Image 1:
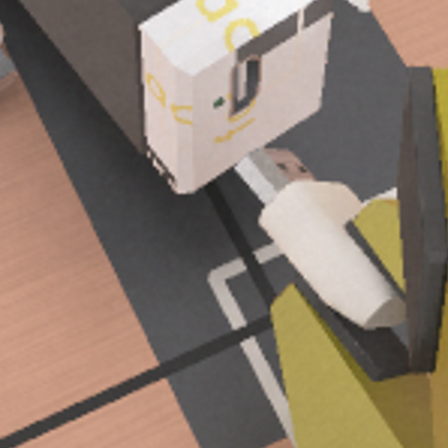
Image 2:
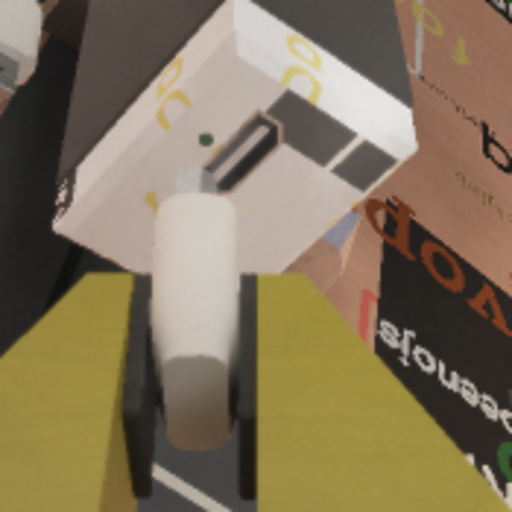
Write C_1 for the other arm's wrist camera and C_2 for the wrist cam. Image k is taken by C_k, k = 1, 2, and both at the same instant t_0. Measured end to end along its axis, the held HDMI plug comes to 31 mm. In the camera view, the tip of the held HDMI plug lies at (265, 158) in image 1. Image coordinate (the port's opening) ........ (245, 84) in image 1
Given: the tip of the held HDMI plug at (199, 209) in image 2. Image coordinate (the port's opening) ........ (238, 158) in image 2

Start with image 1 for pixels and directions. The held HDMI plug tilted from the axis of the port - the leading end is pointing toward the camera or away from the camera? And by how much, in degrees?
away, 1°
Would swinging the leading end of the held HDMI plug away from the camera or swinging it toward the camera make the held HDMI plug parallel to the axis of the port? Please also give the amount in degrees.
toward, 1°
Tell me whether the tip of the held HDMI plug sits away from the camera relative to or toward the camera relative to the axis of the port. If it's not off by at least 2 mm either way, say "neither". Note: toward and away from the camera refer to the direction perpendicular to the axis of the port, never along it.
neither
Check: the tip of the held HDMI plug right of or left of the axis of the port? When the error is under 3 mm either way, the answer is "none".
left
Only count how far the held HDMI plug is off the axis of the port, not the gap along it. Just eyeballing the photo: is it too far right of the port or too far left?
It's too far left.
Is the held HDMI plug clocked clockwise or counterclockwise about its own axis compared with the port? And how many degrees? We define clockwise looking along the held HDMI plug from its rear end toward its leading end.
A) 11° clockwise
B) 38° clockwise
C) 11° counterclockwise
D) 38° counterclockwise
D
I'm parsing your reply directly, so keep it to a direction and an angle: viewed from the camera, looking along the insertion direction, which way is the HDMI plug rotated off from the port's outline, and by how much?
counterclockwise 38°
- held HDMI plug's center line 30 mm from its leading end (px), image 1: (391, 307)
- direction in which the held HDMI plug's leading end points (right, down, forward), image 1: [-0.60, -0.68, 0.42]
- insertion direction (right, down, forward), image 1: [-0.60, -0.69, 0.40]
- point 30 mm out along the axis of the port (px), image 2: (239, 330)
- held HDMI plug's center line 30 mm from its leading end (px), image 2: (196, 398)
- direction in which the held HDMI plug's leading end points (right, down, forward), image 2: [-0.03, -0.68, 0.74]
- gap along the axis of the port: 11 mm
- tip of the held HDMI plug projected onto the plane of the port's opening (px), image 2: (201, 151)
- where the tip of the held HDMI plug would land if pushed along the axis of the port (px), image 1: (221, 105)
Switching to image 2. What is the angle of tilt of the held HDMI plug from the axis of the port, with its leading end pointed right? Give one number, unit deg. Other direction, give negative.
-1
